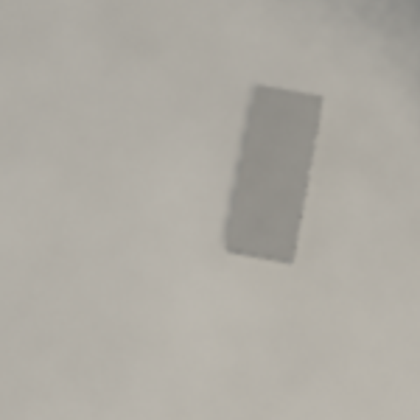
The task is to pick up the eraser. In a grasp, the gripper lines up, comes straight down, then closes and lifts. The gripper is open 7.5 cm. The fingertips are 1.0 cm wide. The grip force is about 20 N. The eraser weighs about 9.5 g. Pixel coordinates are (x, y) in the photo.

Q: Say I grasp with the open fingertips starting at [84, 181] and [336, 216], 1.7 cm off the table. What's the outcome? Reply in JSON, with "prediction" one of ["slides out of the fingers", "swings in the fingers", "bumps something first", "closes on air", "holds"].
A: {"prediction": "closes on air"}
